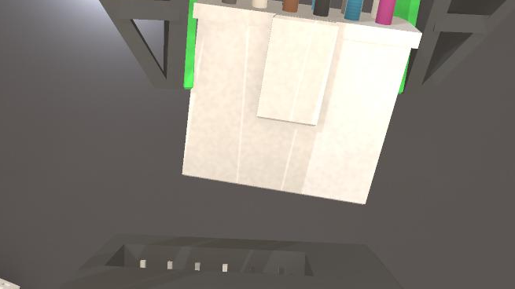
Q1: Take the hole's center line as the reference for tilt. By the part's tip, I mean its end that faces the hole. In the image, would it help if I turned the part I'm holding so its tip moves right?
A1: Yes
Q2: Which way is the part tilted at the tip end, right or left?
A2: Left
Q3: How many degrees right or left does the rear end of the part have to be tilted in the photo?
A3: 7° left.
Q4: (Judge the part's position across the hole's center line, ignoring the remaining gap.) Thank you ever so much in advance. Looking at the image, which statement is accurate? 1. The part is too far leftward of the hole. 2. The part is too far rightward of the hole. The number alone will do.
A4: 2
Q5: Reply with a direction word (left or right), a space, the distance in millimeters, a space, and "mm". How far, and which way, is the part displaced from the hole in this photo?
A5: right 9.2 mm
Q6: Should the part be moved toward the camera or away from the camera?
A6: toward the camera
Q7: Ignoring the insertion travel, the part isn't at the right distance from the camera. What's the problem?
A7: It's too far from the camera.
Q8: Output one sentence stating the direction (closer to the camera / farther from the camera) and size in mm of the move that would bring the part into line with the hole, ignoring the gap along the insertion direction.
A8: Move it 10.6 mm closer to the camera.
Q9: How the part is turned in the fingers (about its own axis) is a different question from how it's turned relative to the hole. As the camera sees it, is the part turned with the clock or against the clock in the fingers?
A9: with
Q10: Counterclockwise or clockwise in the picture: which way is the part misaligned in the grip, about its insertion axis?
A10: clockwise
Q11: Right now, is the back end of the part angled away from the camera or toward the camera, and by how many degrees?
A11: Toward the camera, 19 degrees
